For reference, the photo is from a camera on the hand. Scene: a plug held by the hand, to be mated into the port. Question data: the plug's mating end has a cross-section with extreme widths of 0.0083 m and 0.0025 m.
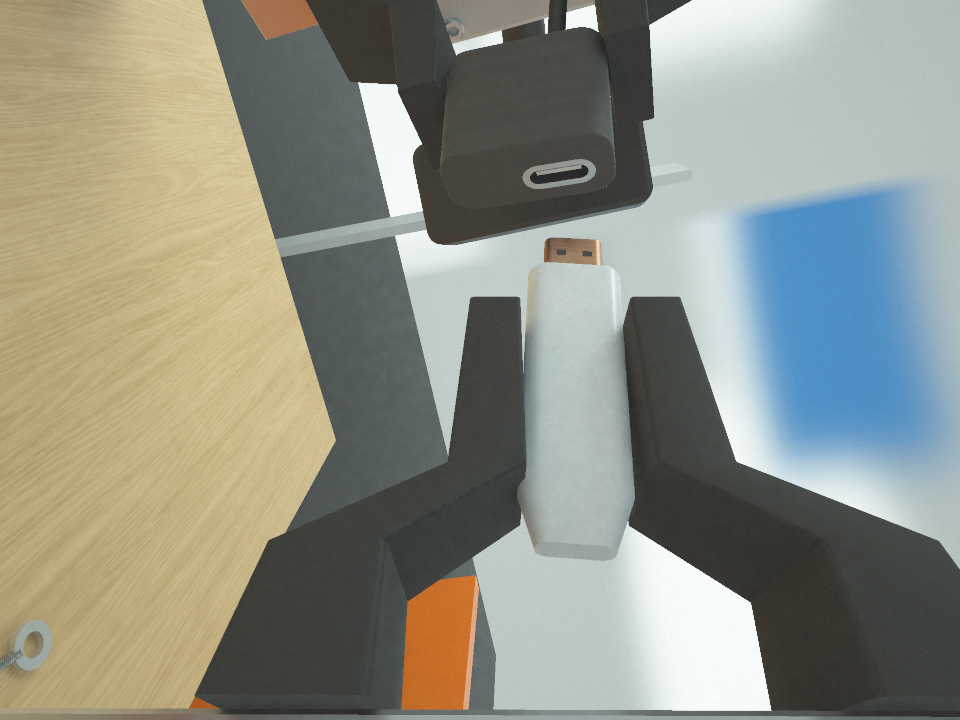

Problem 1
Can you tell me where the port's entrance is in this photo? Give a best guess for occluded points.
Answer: (558, 174)

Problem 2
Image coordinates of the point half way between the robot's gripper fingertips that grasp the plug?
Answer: (568, 341)

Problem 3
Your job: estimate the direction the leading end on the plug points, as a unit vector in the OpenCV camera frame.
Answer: [0.08, -0.79, 0.61]

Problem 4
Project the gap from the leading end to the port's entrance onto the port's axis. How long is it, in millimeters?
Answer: 9 mm

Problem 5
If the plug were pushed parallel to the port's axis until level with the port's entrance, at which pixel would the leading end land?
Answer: (571, 193)

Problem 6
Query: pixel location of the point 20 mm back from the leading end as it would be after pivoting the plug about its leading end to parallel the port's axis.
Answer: (577, 366)

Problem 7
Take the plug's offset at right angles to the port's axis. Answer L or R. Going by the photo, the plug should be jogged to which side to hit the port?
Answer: L

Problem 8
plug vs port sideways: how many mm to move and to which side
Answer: 2 mm, left

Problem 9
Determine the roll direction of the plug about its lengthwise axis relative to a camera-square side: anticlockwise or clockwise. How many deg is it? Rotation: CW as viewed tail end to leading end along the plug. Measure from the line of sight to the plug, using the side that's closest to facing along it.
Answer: 7 degrees clockwise

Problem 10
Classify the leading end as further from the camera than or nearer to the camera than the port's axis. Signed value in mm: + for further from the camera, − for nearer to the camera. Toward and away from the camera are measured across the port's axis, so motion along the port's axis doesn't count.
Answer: 4

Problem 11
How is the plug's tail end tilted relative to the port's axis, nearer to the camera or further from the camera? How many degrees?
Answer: 11 degrees nearer

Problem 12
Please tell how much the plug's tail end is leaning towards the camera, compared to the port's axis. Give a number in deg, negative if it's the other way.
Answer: 11

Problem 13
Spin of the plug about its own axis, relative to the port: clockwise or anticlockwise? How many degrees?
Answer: 15 degrees clockwise

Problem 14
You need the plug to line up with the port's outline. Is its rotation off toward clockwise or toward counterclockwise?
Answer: It's off toward clockwise.

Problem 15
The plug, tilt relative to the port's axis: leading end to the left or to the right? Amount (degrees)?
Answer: 1 degree right
